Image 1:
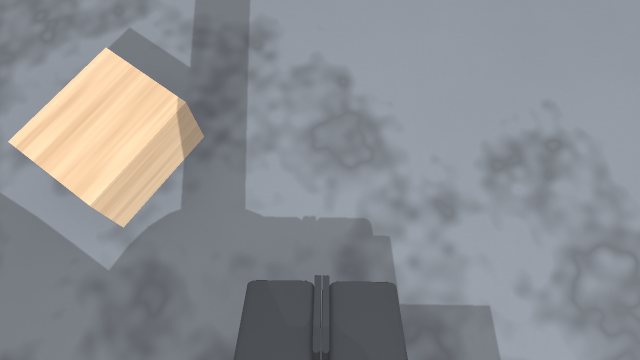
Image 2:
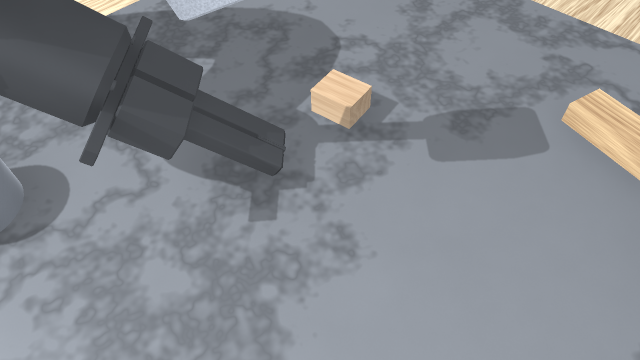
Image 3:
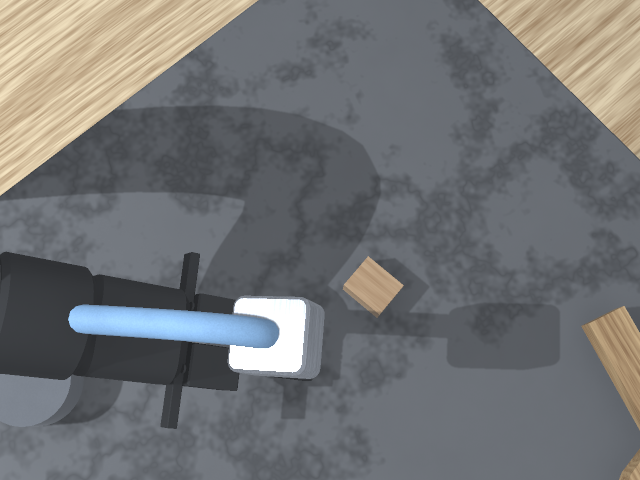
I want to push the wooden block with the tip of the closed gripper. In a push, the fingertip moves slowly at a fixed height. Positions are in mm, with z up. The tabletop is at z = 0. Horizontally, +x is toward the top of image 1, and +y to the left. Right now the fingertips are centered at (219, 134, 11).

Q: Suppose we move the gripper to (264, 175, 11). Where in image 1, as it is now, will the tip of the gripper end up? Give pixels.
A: (149, 100)

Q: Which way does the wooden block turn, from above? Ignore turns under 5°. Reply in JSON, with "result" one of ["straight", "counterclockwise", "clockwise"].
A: {"result": "counterclockwise"}
